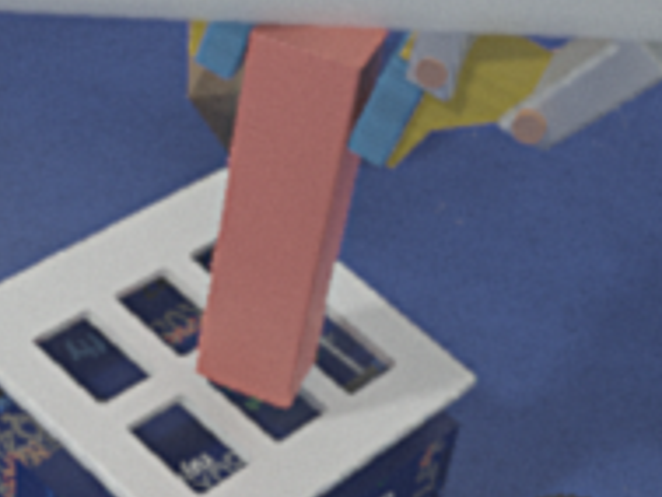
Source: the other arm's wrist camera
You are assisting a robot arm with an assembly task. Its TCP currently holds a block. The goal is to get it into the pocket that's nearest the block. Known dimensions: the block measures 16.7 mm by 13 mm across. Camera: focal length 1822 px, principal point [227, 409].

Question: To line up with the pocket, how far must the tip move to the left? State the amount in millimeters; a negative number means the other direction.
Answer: -3.6

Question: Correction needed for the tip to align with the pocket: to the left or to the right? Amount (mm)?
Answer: 3.6 mm right

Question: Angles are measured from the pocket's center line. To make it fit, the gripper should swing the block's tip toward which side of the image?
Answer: Left

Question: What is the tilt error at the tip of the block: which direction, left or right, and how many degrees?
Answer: Right, 8°

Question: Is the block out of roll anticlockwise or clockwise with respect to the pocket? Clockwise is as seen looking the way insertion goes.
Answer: Anticlockwise

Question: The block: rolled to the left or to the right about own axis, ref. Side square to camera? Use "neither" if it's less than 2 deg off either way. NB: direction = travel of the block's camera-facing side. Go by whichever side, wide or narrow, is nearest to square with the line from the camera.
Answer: Left

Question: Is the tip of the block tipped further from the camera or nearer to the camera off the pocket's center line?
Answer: Nearer

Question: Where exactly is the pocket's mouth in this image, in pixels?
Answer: [267, 394]

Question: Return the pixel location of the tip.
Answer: [254, 368]

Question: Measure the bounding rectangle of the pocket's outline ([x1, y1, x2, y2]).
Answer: [202, 345, 330, 445]

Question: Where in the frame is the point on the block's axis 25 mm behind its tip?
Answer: [277, 248]

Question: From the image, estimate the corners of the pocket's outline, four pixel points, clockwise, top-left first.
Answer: [202, 378], [257, 345], [330, 410], [277, 445]

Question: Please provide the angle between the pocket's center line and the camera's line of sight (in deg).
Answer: 45

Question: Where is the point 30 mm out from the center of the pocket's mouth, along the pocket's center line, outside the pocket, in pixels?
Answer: [318, 267]

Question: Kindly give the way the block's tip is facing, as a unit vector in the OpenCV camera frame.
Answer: [-0.14, 0.74, 0.66]

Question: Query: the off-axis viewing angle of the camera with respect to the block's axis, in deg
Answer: 50

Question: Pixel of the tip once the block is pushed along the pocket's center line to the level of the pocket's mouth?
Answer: [247, 385]

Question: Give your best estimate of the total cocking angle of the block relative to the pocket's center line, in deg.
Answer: 9
